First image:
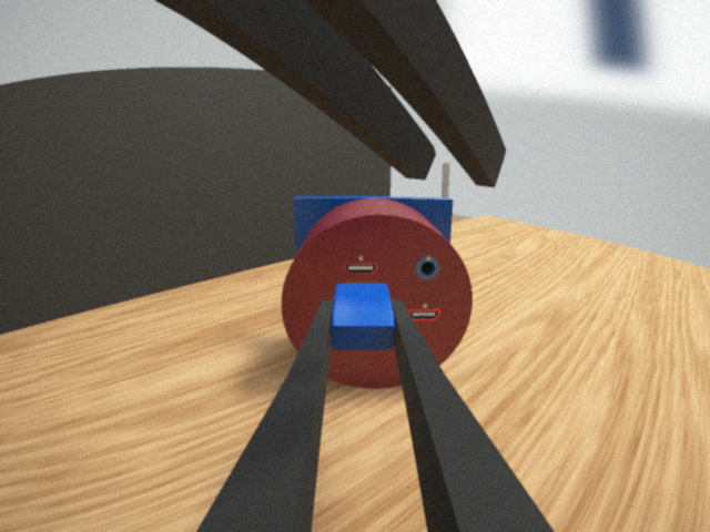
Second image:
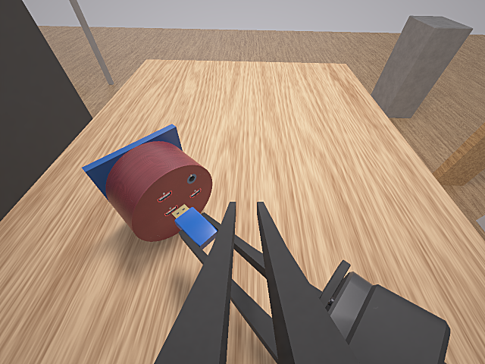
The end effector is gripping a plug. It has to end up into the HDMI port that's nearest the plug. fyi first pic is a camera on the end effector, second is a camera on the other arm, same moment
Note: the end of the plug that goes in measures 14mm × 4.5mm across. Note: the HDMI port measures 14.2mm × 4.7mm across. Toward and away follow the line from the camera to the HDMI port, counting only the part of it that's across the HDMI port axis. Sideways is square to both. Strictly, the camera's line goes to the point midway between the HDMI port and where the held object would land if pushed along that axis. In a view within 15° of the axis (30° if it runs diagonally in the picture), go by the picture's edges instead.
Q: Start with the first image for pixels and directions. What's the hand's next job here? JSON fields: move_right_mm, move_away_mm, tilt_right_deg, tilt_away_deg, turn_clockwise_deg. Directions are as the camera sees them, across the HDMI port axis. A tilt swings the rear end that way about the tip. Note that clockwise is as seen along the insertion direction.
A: {"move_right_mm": 0.1, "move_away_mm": -0.1, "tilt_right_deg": 0, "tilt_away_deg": 0, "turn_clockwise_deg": 0}
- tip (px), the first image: [361, 285]
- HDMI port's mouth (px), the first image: [360, 268]
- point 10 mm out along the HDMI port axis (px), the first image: [361, 275]
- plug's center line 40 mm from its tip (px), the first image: [362, 332]
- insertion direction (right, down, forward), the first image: [0.00, -0.32, 0.95]
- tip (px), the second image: [178, 209]
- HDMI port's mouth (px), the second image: [165, 196]
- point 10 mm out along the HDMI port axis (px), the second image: [171, 202]
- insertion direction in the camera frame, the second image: [-0.73, -0.52, 0.44]
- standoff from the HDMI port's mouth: 21.6 mm
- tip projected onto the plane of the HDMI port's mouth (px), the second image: [165, 196]
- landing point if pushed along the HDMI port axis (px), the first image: [360, 268]
